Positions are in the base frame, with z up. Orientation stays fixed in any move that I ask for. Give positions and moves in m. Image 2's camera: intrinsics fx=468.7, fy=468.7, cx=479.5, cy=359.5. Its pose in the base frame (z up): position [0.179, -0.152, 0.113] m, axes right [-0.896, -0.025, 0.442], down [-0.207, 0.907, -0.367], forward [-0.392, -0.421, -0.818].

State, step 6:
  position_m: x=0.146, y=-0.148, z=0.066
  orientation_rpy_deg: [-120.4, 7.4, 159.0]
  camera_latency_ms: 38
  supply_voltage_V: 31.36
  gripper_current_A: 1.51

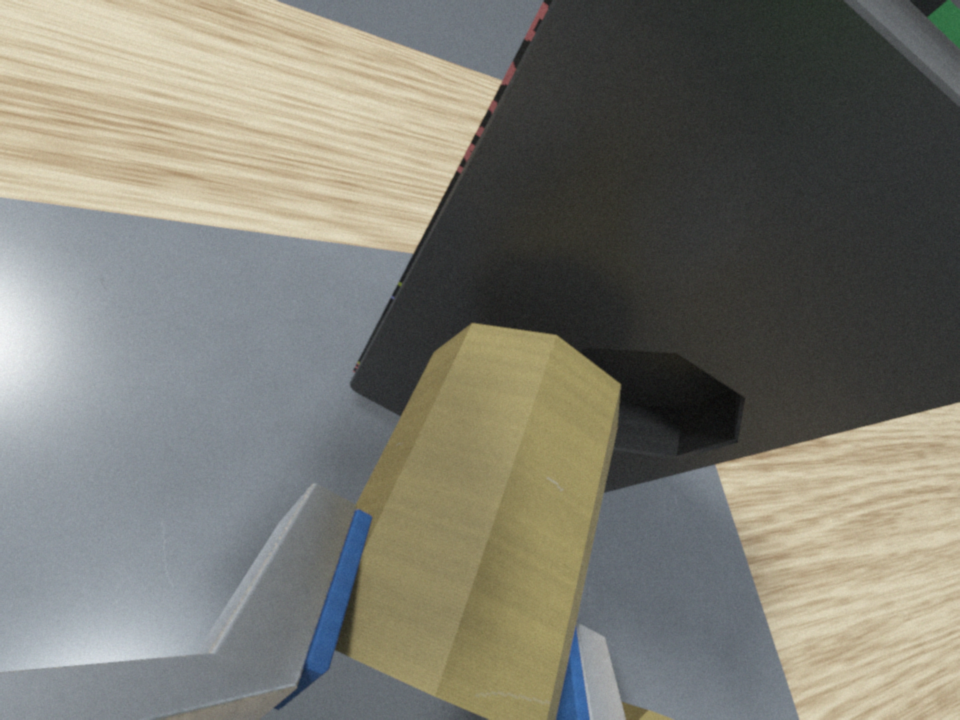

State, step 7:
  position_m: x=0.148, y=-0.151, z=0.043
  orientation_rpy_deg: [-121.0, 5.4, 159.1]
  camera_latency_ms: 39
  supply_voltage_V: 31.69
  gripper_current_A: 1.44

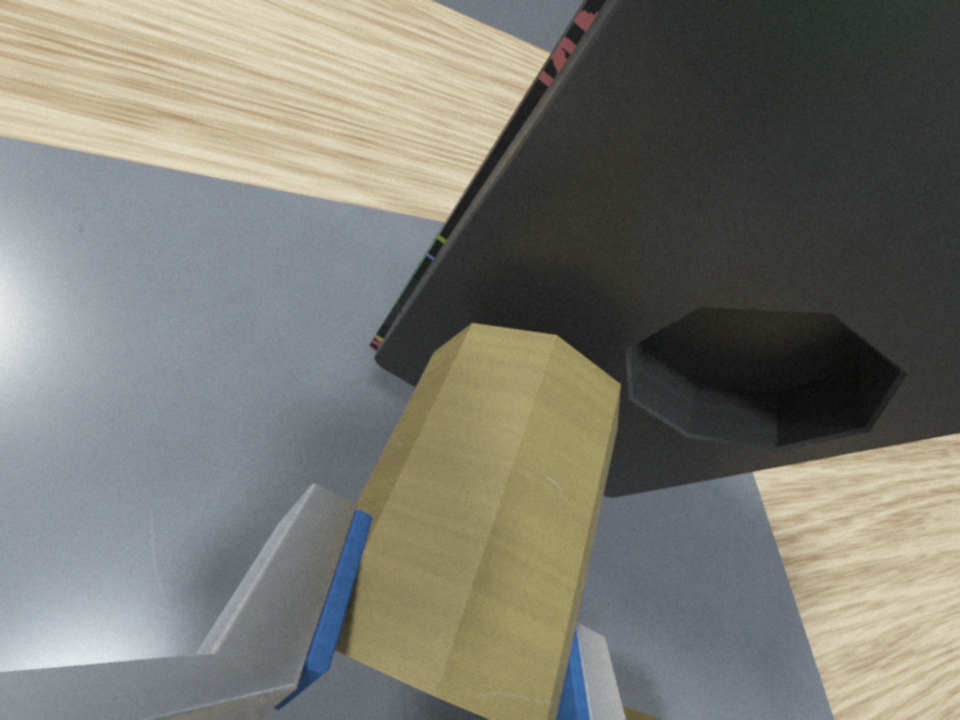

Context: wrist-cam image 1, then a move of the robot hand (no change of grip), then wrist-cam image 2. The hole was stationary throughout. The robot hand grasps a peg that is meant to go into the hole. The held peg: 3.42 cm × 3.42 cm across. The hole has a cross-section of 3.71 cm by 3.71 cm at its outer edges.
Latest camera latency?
39 ms
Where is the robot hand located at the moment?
x=0.148, y=-0.151, z=0.043
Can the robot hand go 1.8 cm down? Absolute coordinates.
x=0.148, y=-0.151, z=0.025
